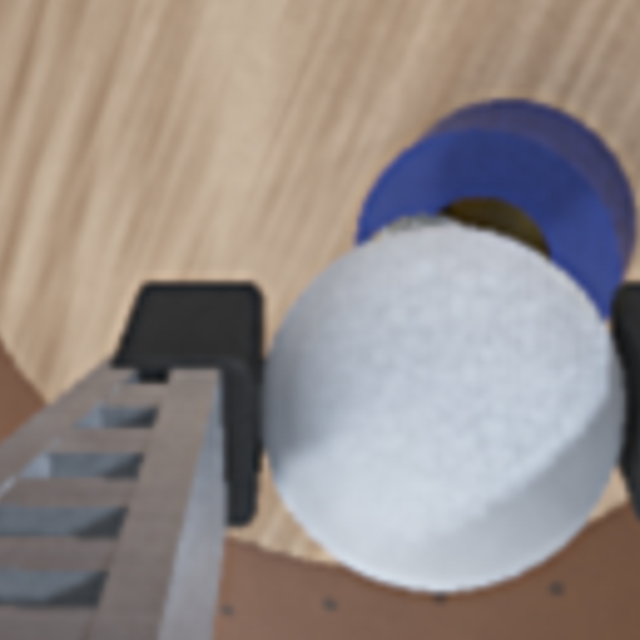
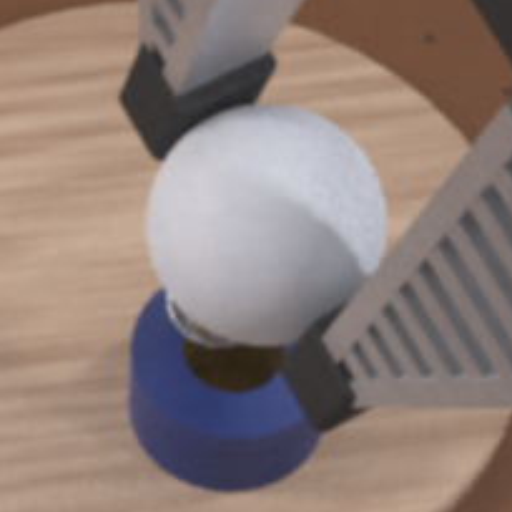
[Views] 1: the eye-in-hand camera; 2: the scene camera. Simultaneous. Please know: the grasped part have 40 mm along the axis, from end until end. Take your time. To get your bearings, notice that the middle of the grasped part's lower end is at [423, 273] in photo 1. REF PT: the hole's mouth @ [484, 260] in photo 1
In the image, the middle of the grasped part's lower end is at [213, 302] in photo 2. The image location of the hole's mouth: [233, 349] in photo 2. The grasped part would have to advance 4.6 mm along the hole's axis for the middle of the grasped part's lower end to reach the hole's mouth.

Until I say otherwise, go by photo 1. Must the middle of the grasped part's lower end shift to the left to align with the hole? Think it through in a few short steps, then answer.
Leading end at [423, 273], hole at [484, 260]
Gap along the axis ≈ 4.6 mm
Pushed straight in, it lands at [436, 257]
Its miss has a component of 48.6 px to the left
Scale that way ≈ 10.59 px/mm
Offset = 48.6 / 10.59 = 4.6 mm
Answer: no
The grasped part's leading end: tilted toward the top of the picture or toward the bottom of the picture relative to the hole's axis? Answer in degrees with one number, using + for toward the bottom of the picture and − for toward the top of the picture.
-1
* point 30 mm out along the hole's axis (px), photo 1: [390, 392]
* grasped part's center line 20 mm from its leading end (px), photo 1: [436, 366]
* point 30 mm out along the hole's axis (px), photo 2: [249, 200]
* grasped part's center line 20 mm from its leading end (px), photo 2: [251, 247]
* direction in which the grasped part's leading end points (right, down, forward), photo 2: [-0.20, 0.29, 0.94]
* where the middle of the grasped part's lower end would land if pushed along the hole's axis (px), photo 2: [211, 323]
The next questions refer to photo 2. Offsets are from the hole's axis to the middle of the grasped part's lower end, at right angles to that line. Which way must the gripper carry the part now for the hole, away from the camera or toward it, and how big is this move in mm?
Toward the camera, 3.5 mm.
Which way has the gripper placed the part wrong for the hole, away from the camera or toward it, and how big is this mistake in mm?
Away from the camera, 3.5 mm.
